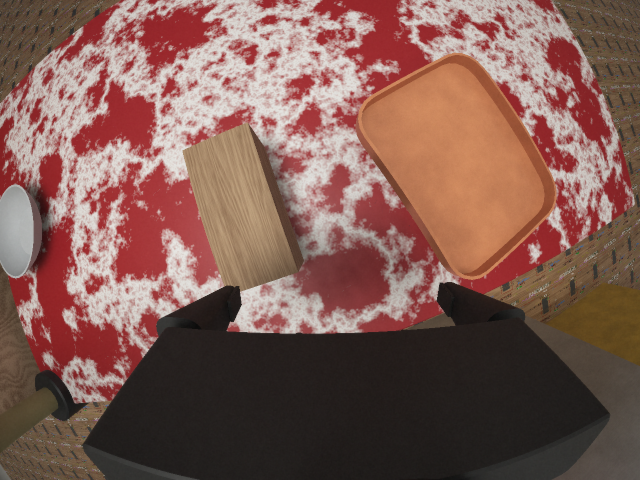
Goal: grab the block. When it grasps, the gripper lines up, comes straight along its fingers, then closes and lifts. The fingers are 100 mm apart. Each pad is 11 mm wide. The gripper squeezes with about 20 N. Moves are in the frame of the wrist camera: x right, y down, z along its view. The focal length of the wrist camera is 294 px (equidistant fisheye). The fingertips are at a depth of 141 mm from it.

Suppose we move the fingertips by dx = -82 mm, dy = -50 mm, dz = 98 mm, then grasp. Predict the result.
It's held firmly, and lifts cleanly.

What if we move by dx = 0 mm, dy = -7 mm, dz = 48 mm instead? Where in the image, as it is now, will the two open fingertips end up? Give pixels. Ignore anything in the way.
(260, 271) and (411, 269)

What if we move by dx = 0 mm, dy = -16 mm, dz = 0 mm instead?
(240, 263) and (438, 260)
